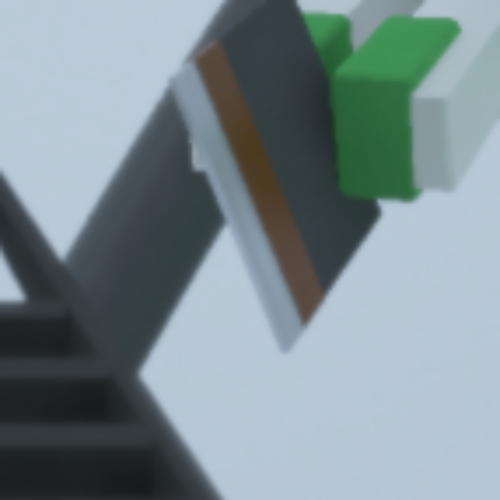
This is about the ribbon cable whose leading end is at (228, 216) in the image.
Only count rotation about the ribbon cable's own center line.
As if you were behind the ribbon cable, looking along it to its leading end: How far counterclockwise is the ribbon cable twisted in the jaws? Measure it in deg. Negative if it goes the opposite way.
-18.9
